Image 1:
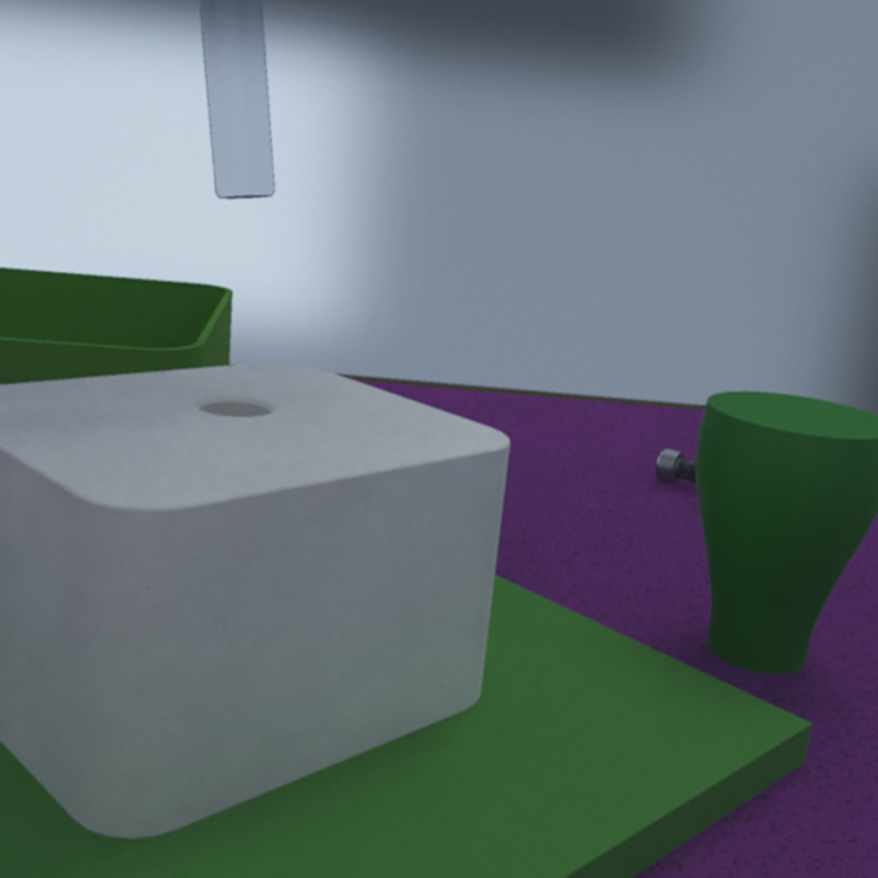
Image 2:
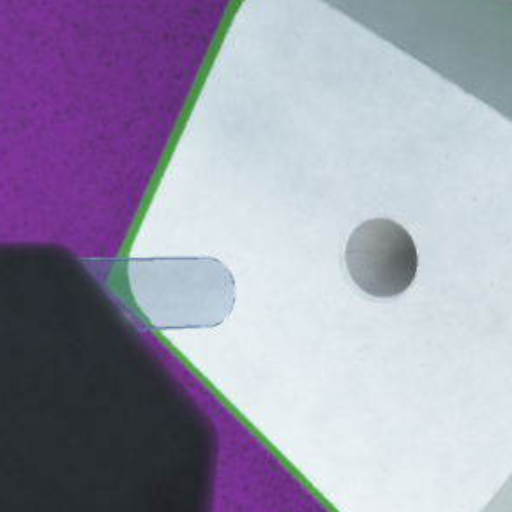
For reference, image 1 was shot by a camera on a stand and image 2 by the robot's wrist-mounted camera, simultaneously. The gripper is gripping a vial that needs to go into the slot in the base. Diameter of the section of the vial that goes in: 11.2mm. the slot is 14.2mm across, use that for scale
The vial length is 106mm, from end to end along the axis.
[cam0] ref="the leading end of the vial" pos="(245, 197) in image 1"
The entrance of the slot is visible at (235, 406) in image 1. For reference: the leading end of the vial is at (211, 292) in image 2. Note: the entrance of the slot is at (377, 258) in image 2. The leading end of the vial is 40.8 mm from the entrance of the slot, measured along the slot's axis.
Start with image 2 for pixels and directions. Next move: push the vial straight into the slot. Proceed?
Not yet. Tilt the vial's tail end 7° toward the bottom of the picture, pivoting on its tip. Then slide it straight in.
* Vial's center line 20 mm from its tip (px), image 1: (237, 85)
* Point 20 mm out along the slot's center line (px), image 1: (240, 306)
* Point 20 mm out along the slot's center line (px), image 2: (300, 274)
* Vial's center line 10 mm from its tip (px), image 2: (163, 293)
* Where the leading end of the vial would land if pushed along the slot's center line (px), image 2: (377, 258)
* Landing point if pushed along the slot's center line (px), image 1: (235, 406)
